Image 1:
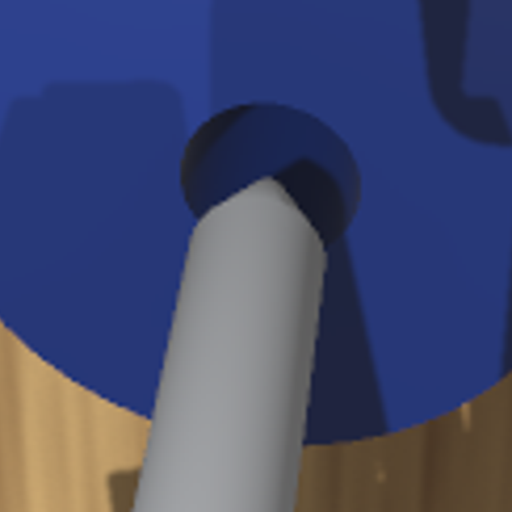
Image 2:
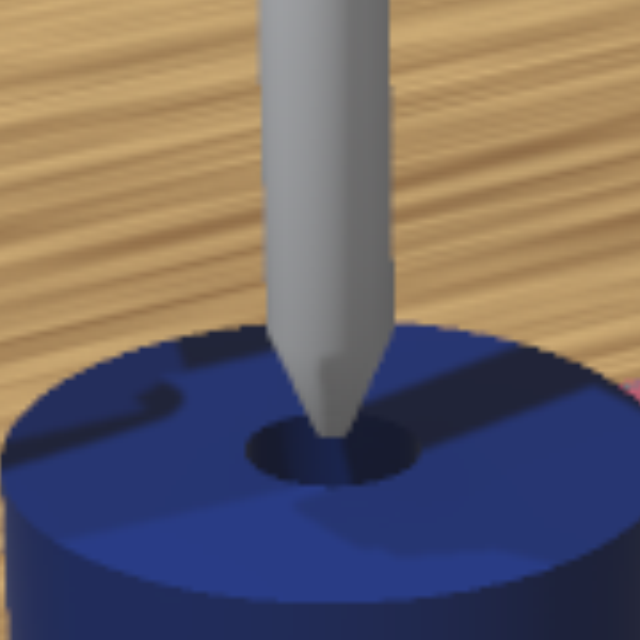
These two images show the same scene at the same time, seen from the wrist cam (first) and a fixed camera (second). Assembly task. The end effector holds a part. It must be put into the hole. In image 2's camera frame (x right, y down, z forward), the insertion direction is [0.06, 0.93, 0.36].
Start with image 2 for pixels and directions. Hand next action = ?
It's lined up and straight, so guide it straight in.
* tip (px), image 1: [268, 192]
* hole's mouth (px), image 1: [271, 182]
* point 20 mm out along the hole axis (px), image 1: [241, 347]
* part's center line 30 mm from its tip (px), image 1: [223, 457]
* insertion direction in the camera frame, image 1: [-0.05, -0.66, 0.75]
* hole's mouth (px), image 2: [332, 448]
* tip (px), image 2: [332, 431]
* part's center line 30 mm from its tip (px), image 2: [324, 38]
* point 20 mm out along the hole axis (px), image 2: [328, 191]
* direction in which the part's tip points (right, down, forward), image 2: [0.06, 0.93, 0.36]
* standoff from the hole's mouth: 1.4 mm
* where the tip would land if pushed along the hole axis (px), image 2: [332, 449]
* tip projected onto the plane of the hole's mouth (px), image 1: [270, 182]
